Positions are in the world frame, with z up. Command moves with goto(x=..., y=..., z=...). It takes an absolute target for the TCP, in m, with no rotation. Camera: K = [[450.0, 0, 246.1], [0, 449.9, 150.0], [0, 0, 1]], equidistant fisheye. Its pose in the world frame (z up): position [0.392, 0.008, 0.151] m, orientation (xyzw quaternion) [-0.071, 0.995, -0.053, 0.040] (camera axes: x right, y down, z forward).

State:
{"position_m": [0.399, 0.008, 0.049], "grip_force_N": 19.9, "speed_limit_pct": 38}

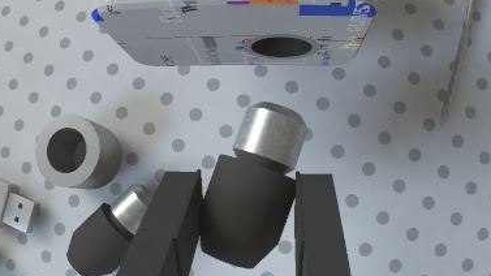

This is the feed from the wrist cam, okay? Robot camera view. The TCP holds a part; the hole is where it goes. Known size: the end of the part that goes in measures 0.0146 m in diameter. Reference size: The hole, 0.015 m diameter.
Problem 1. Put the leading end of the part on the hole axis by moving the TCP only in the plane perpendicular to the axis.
goto(x=0.399, y=0.008, z=0.044)
